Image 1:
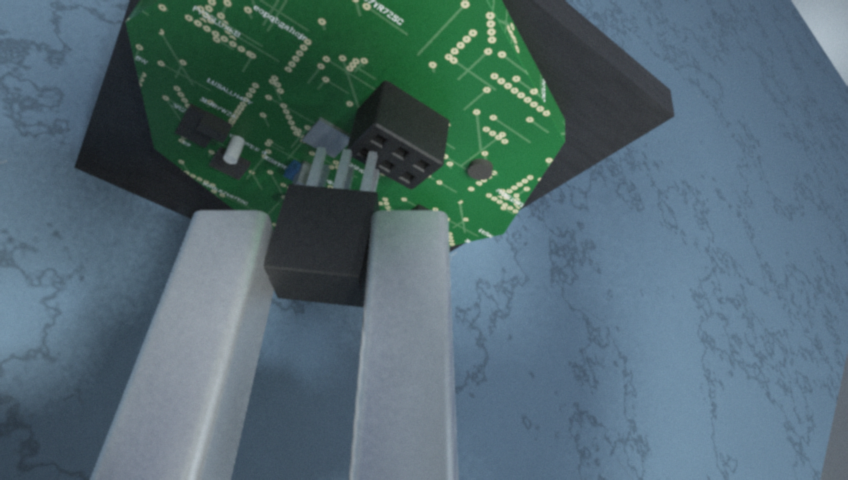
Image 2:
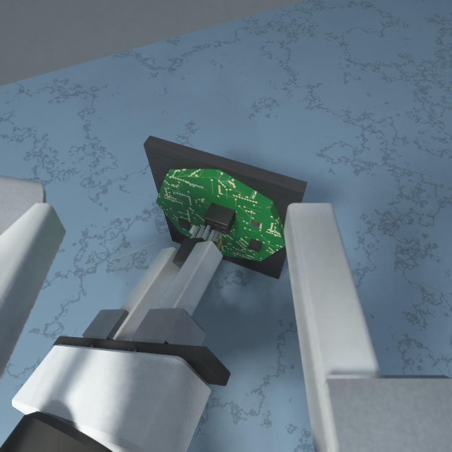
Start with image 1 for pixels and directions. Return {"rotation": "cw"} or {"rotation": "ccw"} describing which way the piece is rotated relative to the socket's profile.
{"rotation": "ccw"}
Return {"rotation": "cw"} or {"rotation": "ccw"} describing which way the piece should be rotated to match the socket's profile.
{"rotation": "cw"}
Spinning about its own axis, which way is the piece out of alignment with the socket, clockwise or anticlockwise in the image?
It's out anticlockwise.
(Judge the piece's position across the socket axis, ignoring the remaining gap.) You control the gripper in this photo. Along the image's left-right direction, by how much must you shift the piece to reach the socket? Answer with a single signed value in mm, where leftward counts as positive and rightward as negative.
-8.6 mm
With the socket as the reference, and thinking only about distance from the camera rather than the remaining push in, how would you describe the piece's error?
Further from the camera than the target
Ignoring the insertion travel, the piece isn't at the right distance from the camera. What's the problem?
It's too far from the camera.
